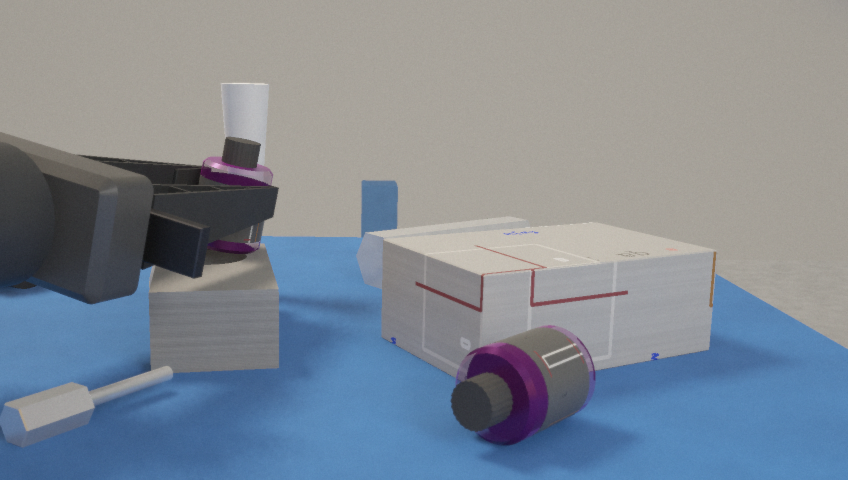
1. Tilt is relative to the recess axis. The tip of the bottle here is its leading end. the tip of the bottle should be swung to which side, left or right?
right

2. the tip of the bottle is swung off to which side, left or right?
left

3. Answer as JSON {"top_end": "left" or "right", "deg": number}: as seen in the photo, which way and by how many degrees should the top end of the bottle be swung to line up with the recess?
{"top_end": "left", "deg": 11}

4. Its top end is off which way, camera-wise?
Toward the camera.

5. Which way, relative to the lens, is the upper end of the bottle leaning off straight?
Toward the lens

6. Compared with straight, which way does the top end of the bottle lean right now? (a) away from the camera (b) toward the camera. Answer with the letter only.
b

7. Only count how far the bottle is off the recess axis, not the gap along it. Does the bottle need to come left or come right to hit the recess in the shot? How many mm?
Left, 8.0 mm

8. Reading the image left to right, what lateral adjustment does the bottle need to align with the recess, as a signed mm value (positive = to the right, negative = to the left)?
-8.0 mm

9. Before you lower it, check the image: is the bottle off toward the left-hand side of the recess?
No

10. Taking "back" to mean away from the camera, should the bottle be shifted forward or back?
forward

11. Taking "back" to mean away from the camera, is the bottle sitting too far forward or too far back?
too far back
